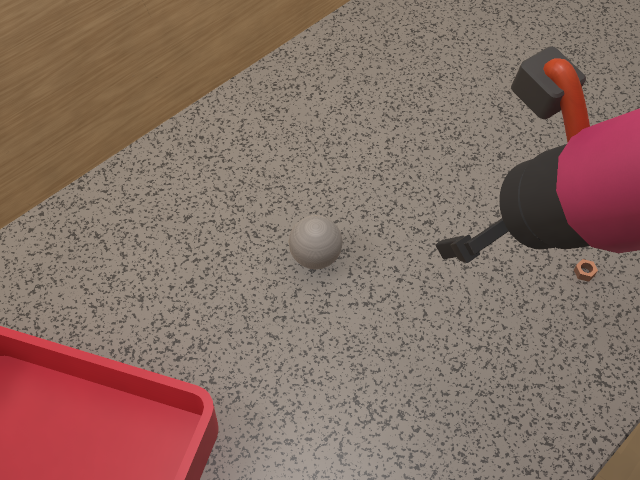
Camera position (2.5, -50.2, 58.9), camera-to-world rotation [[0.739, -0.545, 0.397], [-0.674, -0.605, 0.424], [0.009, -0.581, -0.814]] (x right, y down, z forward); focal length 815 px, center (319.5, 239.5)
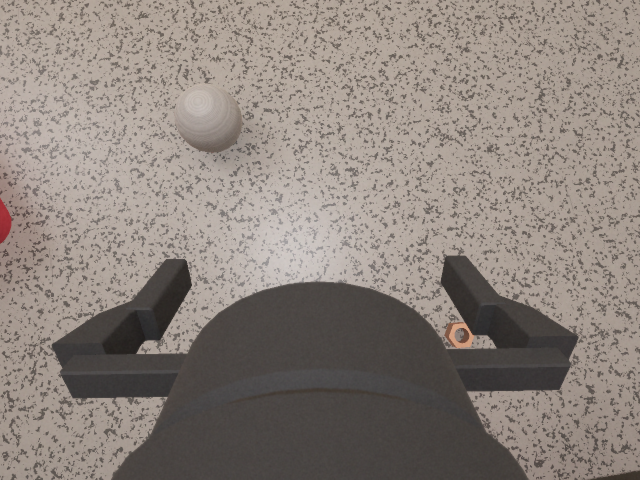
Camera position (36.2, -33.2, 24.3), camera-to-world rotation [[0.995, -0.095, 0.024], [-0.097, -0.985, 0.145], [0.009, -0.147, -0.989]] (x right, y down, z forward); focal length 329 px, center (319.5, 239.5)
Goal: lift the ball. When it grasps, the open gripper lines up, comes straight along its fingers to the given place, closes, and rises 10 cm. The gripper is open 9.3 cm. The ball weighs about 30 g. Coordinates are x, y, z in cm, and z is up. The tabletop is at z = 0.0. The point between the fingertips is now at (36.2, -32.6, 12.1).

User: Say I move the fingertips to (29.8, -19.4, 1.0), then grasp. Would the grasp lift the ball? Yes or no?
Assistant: Yes
